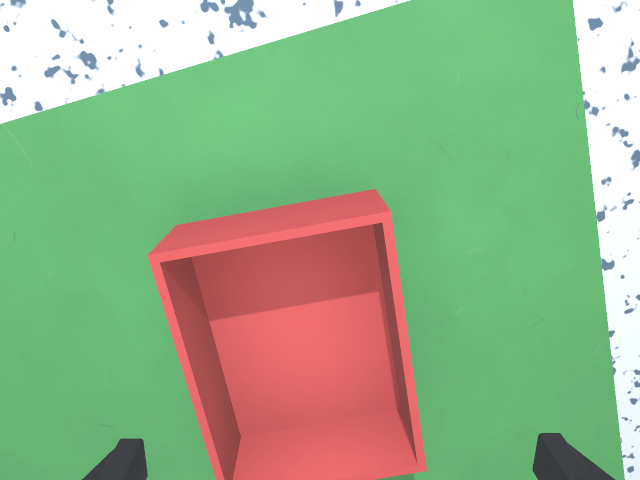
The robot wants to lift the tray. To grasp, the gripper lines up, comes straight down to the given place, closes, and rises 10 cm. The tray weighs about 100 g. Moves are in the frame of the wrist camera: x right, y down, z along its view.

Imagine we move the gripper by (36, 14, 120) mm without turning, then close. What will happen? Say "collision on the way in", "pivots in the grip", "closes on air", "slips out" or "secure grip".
secure grip

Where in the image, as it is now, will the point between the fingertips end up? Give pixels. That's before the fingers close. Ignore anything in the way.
(403, 374)

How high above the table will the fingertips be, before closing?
22 mm

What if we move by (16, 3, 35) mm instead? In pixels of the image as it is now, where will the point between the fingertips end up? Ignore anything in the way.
(387, 414)

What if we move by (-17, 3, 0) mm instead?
(273, 468)
